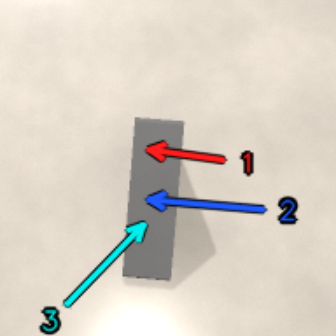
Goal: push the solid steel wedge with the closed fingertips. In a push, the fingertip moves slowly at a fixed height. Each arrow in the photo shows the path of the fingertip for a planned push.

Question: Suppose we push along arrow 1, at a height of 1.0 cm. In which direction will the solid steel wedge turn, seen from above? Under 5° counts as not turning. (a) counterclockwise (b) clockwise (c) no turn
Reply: a
